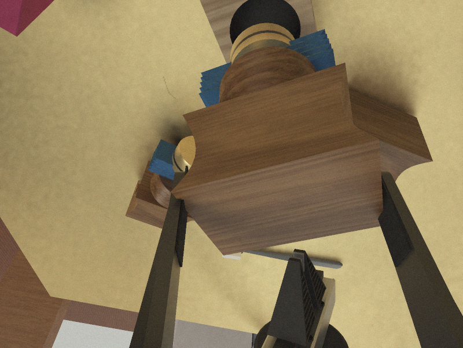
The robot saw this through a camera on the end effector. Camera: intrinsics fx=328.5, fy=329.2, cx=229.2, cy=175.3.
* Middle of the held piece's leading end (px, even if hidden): (263, 55)
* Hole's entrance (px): (264, 32)
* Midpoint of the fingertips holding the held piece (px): (279, 175)
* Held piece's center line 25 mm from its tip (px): (267, 84)
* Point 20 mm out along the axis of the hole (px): (262, 53)
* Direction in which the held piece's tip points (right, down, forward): [0.00, -0.75, 0.66]
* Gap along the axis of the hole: 20.3 mm
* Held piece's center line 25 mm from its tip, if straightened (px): (260, 86)
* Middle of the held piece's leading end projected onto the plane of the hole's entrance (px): (265, 33)
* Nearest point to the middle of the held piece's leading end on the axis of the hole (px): (262, 54)
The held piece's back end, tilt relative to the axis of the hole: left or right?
Right
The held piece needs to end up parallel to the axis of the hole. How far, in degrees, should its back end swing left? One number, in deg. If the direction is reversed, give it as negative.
6.4
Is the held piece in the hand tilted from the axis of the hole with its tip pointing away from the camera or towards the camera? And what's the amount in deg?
2.2° away
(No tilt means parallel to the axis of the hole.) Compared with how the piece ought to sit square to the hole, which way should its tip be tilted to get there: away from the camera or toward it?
Toward it
